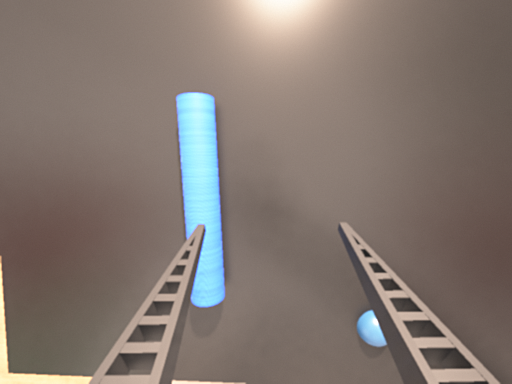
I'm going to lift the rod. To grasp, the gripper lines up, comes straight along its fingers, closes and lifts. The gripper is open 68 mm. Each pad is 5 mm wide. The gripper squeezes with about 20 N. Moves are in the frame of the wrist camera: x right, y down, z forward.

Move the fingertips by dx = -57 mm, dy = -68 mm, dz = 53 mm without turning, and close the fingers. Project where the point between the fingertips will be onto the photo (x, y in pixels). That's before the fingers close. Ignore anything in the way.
(190, 124)

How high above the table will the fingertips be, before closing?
51 mm

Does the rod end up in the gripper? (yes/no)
no

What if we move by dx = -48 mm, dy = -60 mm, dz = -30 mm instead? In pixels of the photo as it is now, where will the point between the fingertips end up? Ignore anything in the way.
(153, 79)

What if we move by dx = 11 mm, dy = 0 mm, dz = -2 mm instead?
(293, 227)

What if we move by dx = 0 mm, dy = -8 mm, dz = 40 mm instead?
(268, 207)

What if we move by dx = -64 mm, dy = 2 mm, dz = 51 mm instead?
(180, 219)
